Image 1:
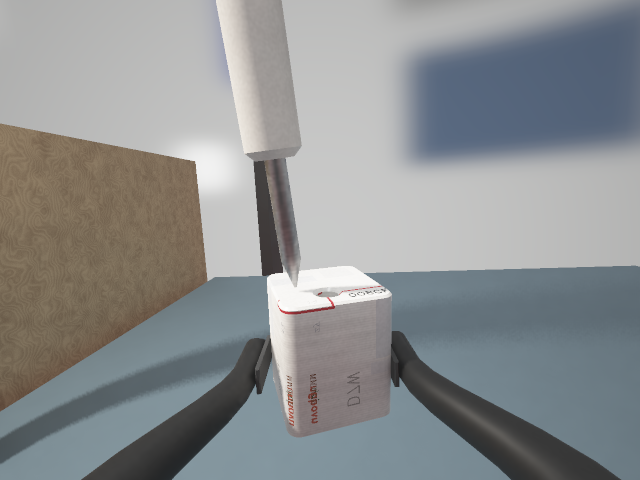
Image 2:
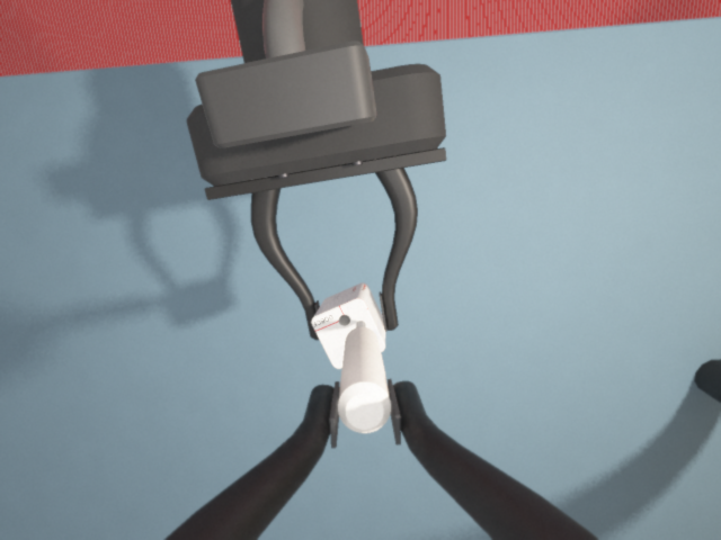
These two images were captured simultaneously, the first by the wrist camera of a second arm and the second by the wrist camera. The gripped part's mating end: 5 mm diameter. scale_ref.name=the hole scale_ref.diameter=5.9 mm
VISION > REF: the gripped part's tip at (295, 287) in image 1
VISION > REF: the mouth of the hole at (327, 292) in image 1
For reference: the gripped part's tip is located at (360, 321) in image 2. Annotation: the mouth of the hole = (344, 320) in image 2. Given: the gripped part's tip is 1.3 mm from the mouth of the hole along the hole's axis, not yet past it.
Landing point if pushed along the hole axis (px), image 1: (295, 291)
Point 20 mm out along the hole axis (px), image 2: (338, 336)
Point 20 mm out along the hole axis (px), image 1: (325, 214)

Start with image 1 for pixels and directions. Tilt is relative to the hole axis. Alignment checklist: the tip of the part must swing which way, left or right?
left

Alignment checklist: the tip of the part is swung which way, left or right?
right
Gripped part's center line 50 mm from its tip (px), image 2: (362, 356)

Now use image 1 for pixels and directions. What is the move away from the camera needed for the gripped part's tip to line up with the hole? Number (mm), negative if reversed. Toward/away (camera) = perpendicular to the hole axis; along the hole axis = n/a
-1.3

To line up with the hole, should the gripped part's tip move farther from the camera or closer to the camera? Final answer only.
Closer

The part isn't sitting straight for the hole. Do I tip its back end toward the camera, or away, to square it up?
Away

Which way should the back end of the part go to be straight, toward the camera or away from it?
Away from the camera, by 5°.
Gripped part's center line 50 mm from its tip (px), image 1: (261, 76)
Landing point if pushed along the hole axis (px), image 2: (360, 320)

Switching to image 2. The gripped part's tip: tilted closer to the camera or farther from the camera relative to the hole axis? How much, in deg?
Farther, 7°

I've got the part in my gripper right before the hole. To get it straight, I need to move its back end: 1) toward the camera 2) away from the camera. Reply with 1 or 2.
2

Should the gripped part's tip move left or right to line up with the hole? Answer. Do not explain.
Left

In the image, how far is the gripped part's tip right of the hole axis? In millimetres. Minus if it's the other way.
7.9

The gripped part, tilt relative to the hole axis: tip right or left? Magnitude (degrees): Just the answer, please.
Left, 3°

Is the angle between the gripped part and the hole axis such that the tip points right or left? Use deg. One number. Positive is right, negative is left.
-3
